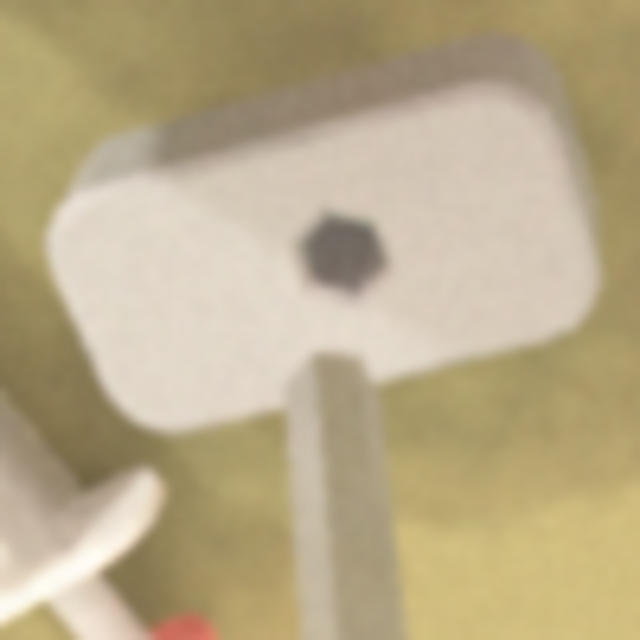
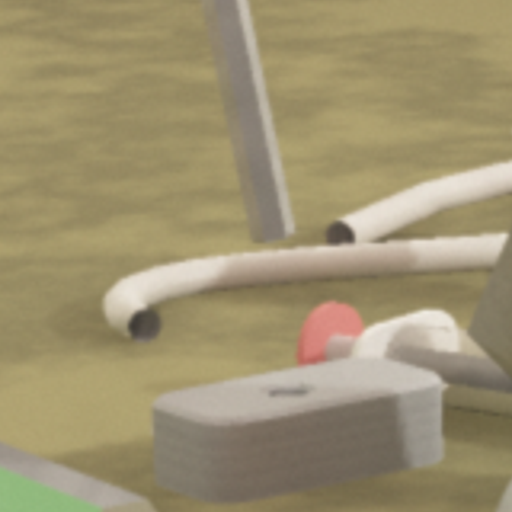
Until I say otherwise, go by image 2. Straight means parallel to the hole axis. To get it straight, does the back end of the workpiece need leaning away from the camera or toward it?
Toward the camera
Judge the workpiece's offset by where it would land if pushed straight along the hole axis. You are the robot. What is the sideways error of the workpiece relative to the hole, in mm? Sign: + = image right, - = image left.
-1.3 mm
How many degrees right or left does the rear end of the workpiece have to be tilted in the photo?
10° right.
